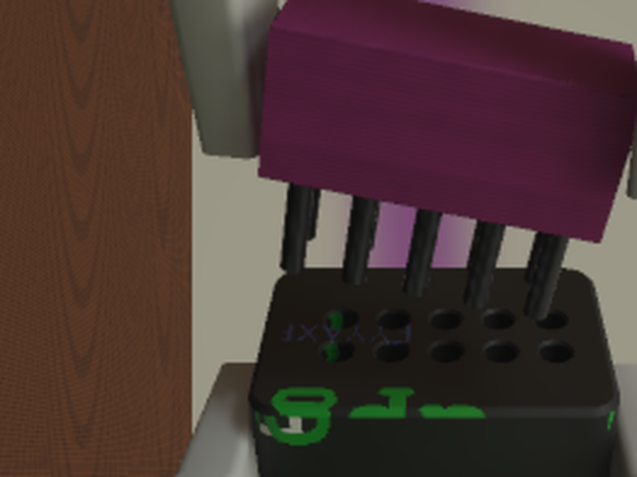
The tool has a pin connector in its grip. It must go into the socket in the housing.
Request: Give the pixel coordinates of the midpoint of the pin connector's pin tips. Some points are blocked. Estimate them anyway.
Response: (417,273)
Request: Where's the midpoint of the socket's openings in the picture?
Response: (445,334)
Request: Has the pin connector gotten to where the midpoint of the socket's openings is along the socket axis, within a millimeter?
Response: No
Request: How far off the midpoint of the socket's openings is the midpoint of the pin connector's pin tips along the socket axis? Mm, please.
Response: 16.6 mm
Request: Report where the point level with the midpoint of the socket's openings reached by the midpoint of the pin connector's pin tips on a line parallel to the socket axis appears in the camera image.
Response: (418,370)
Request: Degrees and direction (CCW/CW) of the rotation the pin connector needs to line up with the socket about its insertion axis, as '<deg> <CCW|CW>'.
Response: 4.7 CCW
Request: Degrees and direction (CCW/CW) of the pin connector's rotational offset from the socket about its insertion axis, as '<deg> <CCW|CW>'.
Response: 4.7 CW
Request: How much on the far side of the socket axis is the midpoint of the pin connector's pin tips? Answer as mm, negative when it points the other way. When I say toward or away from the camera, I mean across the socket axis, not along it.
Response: -8.6
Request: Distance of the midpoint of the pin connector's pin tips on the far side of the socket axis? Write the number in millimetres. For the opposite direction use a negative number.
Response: -8.6
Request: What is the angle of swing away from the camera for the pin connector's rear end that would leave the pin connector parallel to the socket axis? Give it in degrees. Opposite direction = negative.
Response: 0.4
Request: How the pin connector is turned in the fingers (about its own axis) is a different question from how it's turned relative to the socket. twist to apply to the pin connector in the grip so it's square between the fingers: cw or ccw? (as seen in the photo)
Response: cw
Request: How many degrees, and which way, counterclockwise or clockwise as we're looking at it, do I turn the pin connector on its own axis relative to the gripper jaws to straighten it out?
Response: 7.6 degrees clockwise
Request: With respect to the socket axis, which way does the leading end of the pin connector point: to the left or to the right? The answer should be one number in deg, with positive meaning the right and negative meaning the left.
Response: -9.8
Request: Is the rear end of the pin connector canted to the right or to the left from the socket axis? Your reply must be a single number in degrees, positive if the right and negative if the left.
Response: 9.8
